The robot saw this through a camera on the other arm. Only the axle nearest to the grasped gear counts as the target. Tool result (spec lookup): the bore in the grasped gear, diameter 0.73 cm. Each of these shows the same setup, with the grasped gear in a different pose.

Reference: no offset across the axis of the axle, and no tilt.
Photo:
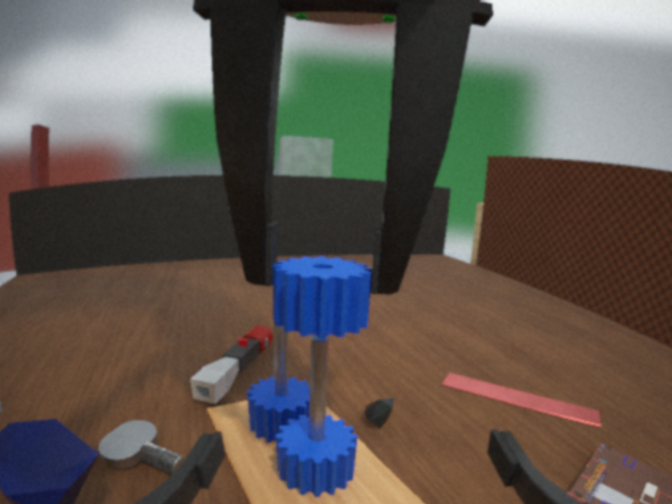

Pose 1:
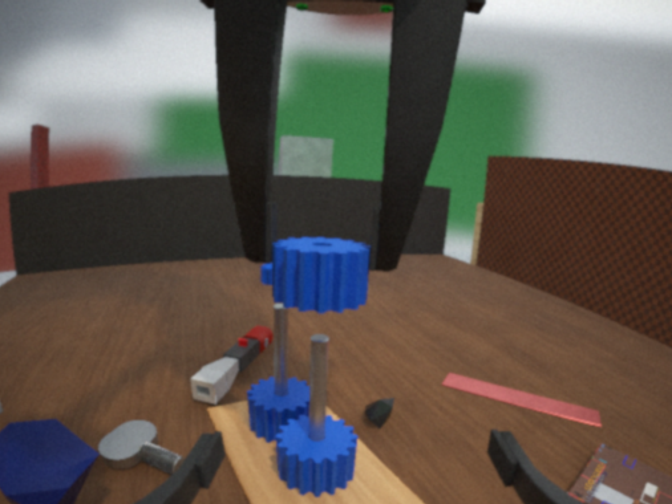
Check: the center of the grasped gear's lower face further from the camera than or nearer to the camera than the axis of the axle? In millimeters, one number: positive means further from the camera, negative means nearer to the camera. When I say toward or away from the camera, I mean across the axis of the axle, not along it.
3.8
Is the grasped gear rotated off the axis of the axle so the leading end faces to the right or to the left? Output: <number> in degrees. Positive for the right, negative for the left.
0
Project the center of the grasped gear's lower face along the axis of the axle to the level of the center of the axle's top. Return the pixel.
x=318, y=333
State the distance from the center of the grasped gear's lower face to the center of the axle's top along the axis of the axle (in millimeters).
13.9 mm

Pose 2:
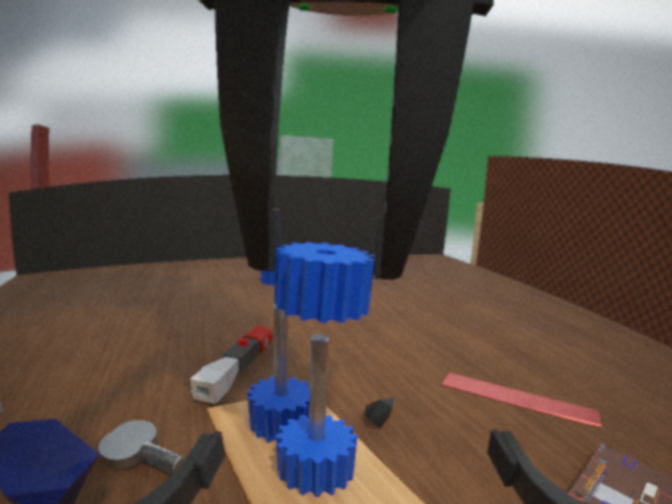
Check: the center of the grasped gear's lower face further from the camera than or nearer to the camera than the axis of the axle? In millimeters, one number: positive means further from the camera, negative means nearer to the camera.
1.7
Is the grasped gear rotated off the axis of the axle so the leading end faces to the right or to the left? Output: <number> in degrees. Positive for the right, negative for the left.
-2
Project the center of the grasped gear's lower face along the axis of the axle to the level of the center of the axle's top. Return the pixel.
x=320, y=335
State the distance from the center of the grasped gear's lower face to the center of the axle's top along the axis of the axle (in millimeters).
11.7 mm

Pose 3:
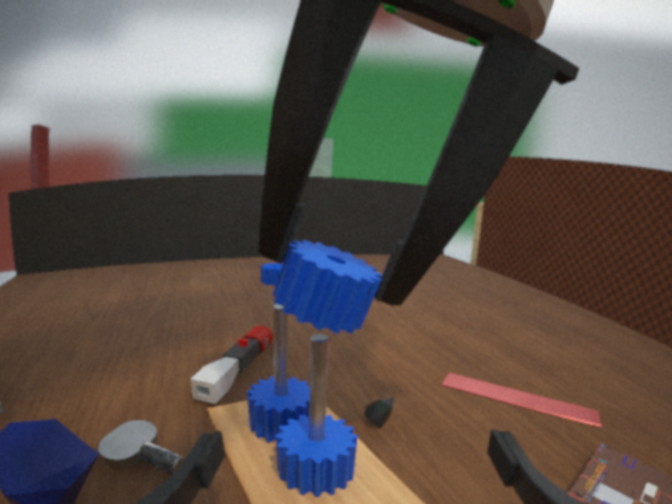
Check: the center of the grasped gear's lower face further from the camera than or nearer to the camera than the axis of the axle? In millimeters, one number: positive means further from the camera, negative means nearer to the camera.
2.6
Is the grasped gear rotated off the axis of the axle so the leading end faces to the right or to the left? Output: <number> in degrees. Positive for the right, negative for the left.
-17
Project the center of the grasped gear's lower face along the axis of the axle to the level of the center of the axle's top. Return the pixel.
x=316, y=334
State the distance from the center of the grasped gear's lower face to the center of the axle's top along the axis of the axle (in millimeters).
10.2 mm

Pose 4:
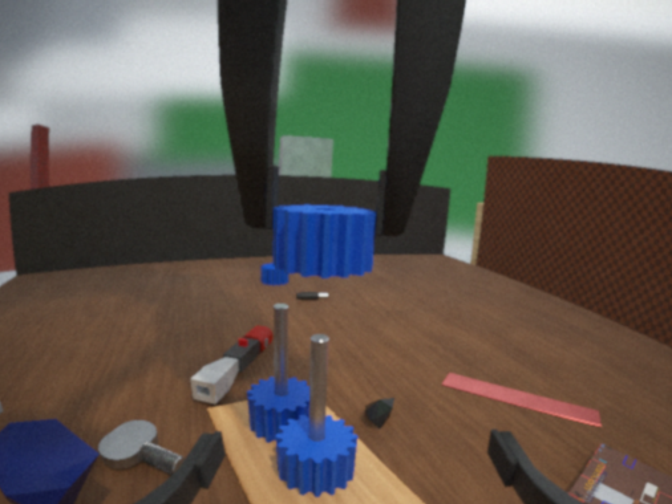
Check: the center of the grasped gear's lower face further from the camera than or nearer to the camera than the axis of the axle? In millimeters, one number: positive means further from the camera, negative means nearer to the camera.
0.0
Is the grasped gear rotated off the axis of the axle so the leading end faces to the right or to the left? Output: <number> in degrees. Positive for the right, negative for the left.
0
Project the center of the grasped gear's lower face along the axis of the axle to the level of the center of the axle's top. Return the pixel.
x=319, y=337
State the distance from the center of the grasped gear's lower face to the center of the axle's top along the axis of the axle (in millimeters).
26.7 mm

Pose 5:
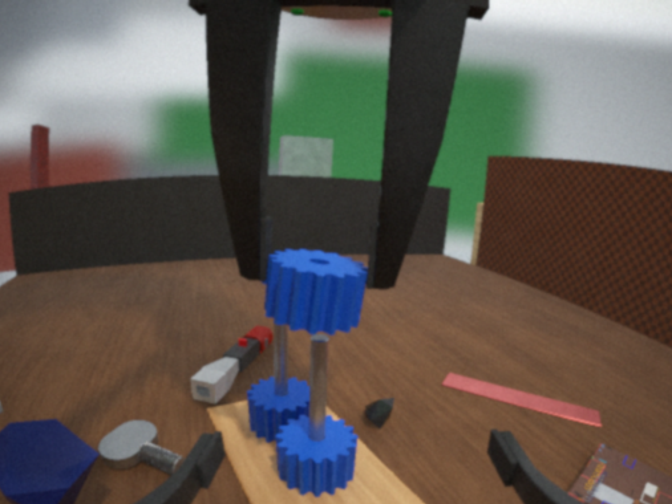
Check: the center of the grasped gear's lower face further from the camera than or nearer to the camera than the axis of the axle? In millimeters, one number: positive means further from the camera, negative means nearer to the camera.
-0.3
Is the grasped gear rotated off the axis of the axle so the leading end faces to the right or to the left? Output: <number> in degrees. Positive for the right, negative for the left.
-6
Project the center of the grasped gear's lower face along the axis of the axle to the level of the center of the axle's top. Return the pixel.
x=311, y=337
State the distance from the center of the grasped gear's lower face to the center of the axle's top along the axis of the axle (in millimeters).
8.9 mm
